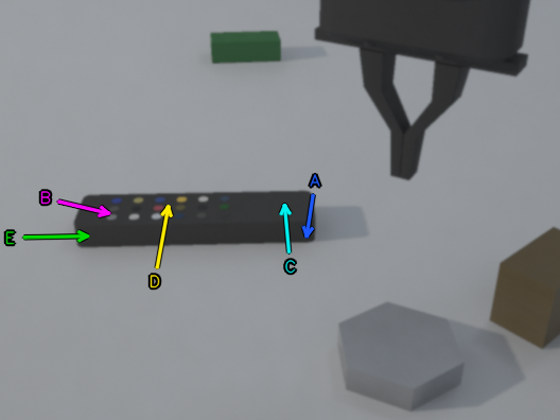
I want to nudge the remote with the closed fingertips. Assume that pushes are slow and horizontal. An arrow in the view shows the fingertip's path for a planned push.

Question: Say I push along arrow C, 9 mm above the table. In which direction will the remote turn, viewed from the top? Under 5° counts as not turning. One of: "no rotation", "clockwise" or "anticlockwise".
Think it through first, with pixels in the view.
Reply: The push goes from (289, 252) to (284, 205).
In the view, it goes mostly up.
The center of mass is at (197, 218).
The push's line passes right of the center of mass.
Pushing up, right of the center of mass, turns it counterclockwise.
Answer: anticlockwise
